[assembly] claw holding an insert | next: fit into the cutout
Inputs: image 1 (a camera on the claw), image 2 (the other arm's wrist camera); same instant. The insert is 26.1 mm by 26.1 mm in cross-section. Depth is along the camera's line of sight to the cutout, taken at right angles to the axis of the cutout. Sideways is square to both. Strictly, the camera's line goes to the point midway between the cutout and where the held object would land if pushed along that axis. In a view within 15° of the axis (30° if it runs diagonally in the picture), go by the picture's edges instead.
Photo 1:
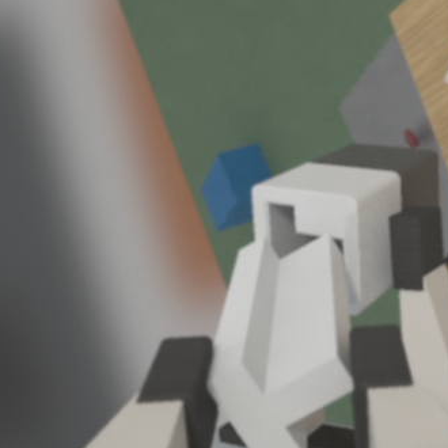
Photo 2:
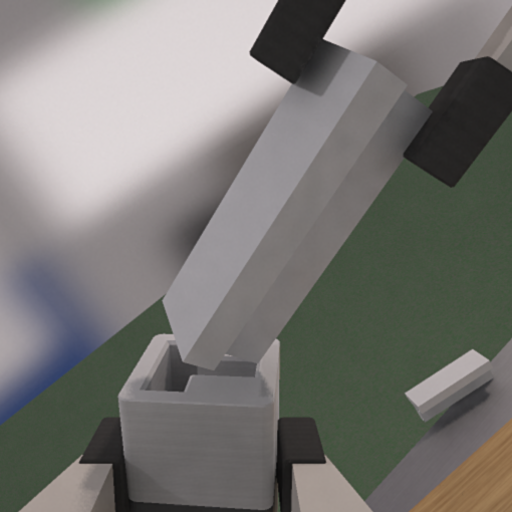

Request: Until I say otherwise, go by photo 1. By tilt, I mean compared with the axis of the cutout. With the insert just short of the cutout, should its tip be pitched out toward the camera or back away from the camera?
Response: Out toward the camera

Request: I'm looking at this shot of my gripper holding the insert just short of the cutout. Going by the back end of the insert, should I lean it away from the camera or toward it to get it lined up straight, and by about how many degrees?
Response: Away from the camera, 27.3°

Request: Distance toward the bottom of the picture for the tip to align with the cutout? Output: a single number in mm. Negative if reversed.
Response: -2.9

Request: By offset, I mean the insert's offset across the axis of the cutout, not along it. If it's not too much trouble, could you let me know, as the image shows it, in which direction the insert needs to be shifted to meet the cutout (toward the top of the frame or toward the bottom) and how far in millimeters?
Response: Toward the top of the frame, 2.9 mm

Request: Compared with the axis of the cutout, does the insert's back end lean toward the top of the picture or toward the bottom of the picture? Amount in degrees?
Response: down, 17.3°

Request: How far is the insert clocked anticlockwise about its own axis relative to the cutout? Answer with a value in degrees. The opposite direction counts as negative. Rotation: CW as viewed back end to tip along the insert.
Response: 27.5

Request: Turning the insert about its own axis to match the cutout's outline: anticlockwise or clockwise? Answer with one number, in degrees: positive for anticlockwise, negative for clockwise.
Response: -27.5

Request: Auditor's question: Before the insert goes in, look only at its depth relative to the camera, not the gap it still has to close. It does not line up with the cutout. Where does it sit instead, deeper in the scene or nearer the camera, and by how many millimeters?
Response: Nearer the camera, 1.3 mm

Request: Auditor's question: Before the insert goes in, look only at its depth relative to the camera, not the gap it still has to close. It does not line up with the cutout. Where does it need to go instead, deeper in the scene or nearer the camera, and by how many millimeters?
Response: Deeper in the scene, 1.3 mm
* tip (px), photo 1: (298, 264)
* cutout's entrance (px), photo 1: (304, 249)
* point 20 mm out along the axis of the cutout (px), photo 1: (267, 272)
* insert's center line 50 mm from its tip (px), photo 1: (294, 341)
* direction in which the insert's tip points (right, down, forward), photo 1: [-0.06, -0.22, 0.97]
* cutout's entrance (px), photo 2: (206, 364)
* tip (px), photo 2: (214, 342)
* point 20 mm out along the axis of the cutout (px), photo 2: (203, 296)
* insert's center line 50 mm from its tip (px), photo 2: (320, 181)
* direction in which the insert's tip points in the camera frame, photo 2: [-0.52, 0.79, 0.34]
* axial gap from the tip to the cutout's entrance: 7.7 mm
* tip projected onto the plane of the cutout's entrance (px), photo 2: (215, 368)
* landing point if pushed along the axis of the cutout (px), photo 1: (312, 255)
